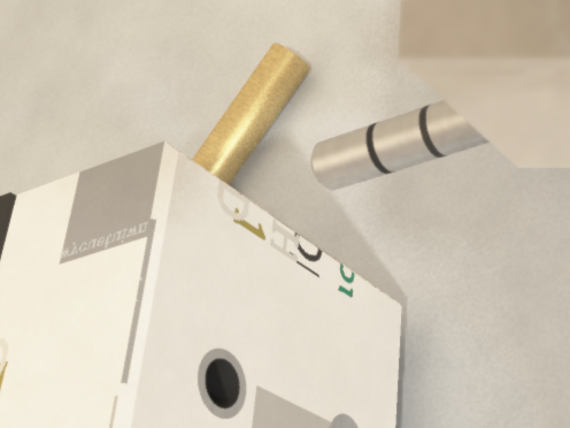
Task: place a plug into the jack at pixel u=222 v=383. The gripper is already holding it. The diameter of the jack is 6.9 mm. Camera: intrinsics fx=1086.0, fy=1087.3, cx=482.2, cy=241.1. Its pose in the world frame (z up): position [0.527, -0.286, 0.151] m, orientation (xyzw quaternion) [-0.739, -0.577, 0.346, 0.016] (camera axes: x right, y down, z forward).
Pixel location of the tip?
(321, 167)
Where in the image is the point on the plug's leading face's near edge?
(311, 169)
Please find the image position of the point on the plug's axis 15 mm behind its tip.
(422, 135)
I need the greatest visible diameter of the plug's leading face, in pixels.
35
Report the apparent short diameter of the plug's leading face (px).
19
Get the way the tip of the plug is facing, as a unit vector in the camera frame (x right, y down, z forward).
[-0.87, 0.23, 0.44]
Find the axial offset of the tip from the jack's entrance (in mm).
23.8
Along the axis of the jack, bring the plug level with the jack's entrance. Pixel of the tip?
(180, 213)
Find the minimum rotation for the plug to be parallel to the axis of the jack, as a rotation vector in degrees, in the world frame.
[0, 0, 0]
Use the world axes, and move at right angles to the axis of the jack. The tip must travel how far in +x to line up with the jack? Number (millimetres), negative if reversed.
20.0
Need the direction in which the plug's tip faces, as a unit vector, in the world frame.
[-0.12, -0.99, 0.00]
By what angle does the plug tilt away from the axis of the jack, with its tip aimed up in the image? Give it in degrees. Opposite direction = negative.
0.0
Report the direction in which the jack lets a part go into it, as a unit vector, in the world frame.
[-0.12, -0.99, 0.00]
